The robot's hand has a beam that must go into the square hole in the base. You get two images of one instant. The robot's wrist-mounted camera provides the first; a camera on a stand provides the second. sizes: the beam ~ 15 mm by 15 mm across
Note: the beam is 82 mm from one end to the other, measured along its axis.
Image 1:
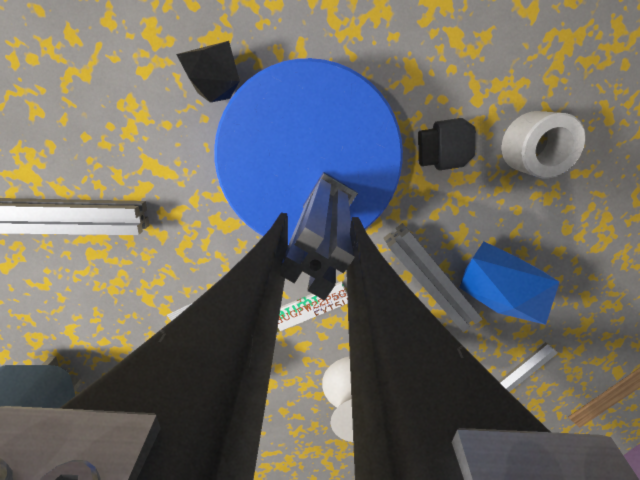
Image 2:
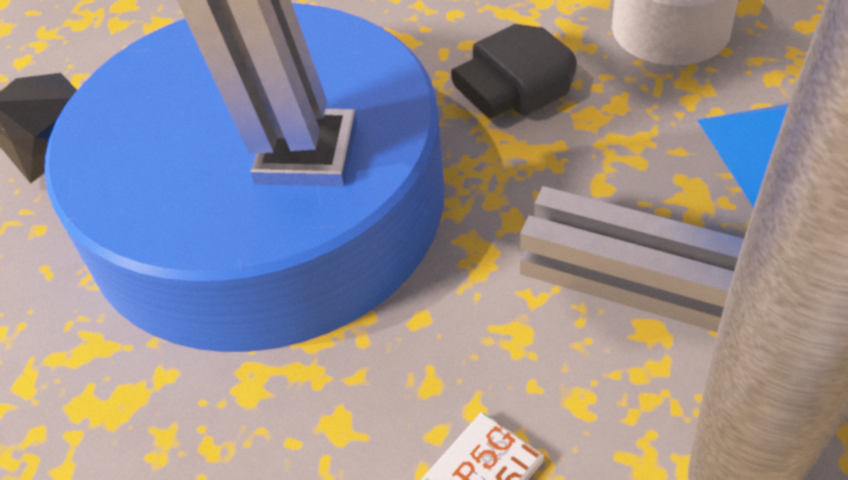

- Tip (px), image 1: [326, 199]
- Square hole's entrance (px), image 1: [330, 200]
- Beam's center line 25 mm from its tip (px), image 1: [324, 212]
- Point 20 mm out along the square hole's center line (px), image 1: [334, 213]
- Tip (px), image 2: [288, 127]
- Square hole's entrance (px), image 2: [303, 138]
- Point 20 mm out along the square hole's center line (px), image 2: [286, 68]
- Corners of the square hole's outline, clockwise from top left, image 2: [276, 113], [343, 114], [332, 164], [261, 163]
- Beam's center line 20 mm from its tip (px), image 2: [258, 54]
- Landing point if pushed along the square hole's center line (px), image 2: [291, 138]
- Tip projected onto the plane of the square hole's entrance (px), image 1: [325, 198]
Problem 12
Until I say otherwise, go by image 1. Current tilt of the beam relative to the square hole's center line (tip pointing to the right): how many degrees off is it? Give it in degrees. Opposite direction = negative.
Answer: 5
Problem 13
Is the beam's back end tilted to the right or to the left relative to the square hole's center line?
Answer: Left
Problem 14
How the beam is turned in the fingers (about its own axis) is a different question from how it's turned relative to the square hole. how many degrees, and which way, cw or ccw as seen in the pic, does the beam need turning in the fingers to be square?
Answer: 28° ccw
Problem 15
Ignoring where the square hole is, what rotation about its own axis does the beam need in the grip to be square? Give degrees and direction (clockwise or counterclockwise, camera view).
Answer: 28° counterclockwise
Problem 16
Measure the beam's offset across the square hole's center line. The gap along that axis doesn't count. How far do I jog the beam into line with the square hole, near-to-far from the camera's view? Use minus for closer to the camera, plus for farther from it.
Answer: +2.0 mm
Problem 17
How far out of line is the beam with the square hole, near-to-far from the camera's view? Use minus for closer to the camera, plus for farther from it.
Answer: -2.0 mm
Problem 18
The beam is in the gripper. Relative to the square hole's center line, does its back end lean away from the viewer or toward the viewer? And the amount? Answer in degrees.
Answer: 6 deg toward
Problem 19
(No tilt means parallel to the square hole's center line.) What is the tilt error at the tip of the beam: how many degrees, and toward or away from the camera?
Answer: 6° away from the camera
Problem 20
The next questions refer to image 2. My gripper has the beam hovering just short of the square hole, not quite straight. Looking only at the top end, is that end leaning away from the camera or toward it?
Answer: Away from the camera.
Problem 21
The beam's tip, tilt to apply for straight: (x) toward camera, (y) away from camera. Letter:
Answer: y
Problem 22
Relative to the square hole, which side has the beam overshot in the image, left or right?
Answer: Left
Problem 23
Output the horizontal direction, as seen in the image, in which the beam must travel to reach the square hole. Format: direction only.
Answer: right
